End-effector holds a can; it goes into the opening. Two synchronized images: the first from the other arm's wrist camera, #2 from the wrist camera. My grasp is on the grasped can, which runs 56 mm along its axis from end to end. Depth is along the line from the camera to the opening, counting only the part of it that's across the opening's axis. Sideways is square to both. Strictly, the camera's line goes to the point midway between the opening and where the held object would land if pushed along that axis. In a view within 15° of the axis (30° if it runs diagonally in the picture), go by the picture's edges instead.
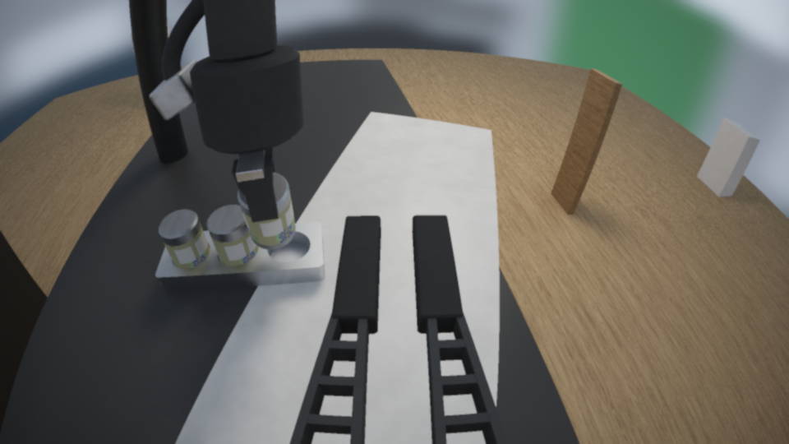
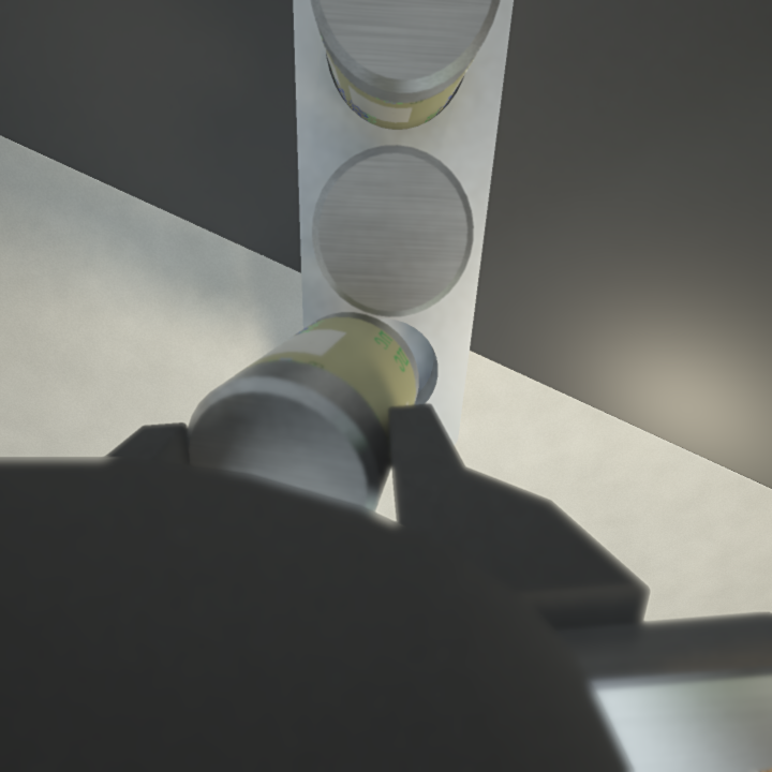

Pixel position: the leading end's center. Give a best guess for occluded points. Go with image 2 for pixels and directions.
(355, 375)

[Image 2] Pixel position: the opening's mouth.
(383, 373)

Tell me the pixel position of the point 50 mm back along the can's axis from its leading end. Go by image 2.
(288, 460)

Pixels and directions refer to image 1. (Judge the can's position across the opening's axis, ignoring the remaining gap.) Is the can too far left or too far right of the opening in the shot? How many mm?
Left, 11.4 mm

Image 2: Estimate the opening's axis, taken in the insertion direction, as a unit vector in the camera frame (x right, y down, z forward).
[-0.01, -0.38, 0.93]

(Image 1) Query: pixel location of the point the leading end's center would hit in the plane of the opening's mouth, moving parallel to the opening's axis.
(278, 253)

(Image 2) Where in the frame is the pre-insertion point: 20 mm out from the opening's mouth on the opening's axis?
(383, 393)

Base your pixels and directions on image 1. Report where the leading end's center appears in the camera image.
(273, 231)

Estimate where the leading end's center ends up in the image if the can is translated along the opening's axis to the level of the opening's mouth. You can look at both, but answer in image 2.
(359, 348)

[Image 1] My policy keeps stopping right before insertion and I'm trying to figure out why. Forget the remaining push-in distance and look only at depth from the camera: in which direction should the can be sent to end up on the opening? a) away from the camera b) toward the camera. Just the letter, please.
a

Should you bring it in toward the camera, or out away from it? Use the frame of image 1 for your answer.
Out away from it

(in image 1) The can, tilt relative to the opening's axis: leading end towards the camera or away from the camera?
Away

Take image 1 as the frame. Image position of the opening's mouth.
(288, 245)

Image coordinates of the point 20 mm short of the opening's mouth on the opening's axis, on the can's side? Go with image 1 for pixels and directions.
(285, 230)

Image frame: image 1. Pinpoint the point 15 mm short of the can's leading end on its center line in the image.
(270, 221)

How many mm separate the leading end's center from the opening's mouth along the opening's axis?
28.6 mm

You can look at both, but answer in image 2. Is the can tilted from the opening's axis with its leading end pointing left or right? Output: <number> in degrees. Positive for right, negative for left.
13

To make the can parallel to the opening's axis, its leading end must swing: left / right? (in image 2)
Left
